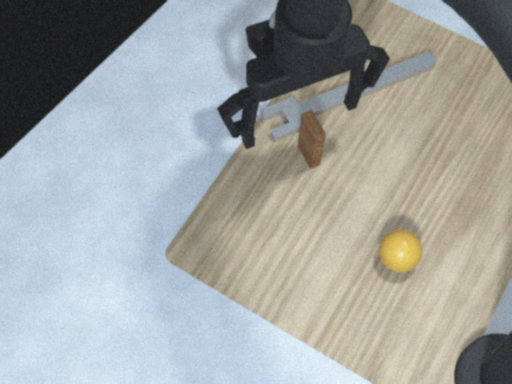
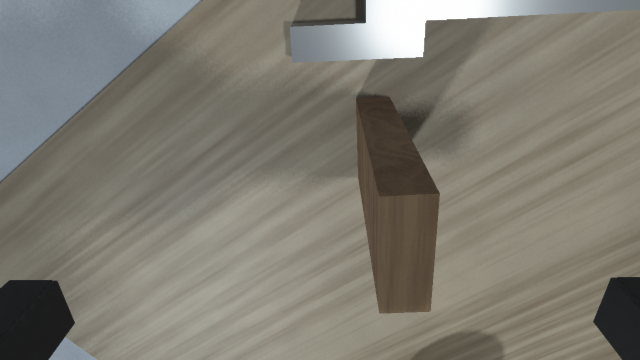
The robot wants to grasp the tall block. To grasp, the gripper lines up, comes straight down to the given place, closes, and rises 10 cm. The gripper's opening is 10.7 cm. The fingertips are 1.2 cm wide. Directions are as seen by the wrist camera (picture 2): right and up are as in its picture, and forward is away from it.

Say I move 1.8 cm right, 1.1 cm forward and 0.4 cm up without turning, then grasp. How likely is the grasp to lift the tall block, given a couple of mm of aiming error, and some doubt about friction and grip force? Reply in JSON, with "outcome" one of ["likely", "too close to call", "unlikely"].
{"outcome": "too close to call"}
